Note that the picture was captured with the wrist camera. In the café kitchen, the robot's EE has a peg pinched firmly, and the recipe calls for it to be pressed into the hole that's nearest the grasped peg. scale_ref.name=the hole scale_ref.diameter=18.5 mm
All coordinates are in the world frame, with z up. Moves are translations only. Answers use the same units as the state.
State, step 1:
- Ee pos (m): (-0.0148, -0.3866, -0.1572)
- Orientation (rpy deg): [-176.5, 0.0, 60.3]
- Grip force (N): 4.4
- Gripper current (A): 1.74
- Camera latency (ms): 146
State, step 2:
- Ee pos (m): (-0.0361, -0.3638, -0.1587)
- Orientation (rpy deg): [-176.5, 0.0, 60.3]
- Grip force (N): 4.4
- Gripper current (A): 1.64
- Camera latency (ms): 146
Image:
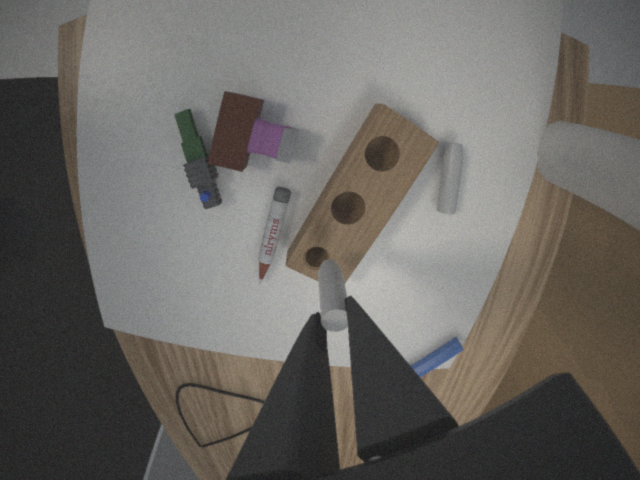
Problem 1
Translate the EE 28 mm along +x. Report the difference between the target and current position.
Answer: (0.0280, 0.0000, 0.0000)
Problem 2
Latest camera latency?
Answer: 146 ms
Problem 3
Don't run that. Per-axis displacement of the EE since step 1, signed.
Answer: (-0.0213, 0.0228, -0.0015)
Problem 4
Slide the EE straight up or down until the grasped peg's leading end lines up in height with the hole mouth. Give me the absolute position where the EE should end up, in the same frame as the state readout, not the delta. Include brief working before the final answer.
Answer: Now at (-0.0361, -0.3638, -0.1587)
Move by (0.0000, 0.0000, -0.0207)
x: -0.0361 + 0.0000 = -0.0361
y: -0.3638 + 0.0000 = -0.3638
z: -0.1587 - 0.0207 = -0.1794
Answer: (-0.0361, -0.3638, -0.1794)
